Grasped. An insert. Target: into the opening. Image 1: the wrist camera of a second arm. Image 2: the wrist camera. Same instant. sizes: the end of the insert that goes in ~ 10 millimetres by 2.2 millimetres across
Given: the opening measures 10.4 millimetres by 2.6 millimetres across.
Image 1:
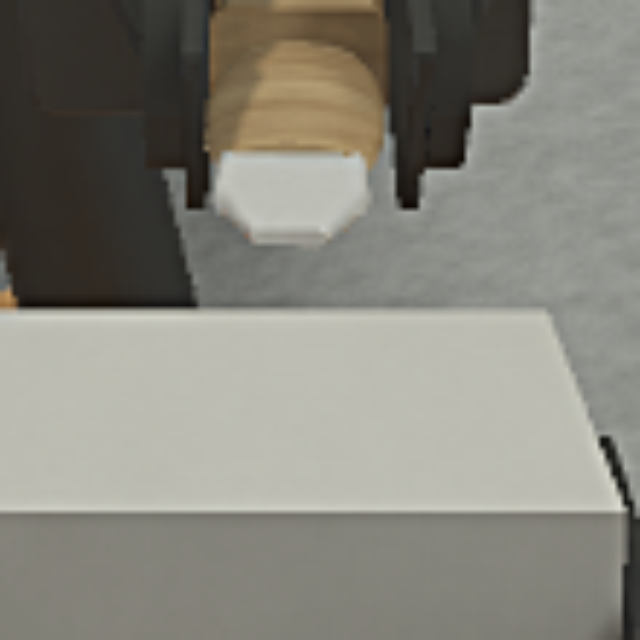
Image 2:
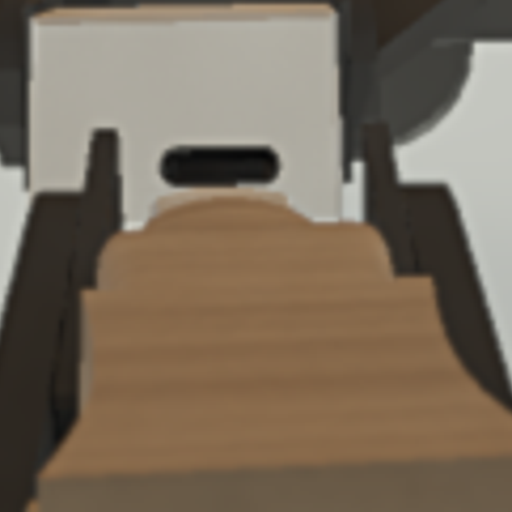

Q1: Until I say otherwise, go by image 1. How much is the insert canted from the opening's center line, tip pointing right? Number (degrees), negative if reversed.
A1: -3

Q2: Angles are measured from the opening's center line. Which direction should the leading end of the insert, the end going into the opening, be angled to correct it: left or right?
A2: right

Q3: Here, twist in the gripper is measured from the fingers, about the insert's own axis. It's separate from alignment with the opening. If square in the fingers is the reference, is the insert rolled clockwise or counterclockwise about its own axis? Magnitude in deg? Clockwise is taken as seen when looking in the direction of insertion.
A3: 0 degrees

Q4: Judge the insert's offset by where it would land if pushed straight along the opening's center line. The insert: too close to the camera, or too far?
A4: Too far

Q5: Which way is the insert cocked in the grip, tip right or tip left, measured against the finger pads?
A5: left

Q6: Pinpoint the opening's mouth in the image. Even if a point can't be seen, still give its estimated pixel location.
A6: (301, 413)

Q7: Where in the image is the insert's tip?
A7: (288, 237)

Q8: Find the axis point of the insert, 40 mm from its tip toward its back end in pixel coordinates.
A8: (300, 32)

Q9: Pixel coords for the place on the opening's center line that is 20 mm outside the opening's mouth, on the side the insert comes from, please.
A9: (287, 230)

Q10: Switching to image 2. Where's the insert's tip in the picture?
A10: (217, 195)

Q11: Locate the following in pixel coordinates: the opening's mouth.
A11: (219, 165)

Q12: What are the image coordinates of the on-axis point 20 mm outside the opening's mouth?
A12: (216, 212)

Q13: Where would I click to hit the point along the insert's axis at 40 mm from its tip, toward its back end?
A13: (258, 389)

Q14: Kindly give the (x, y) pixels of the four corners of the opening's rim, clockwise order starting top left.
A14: (164, 151), (274, 149), (275, 180), (164, 182)

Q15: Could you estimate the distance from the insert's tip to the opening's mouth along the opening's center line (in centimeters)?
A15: 2.3 cm

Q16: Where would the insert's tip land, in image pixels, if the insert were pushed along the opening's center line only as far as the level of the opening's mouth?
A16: (221, 145)

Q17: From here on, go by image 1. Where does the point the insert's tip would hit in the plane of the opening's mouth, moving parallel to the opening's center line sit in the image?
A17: (304, 447)

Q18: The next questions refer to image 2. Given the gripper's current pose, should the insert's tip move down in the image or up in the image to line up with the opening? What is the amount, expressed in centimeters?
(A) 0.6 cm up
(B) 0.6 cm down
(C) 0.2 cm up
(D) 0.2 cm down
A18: D
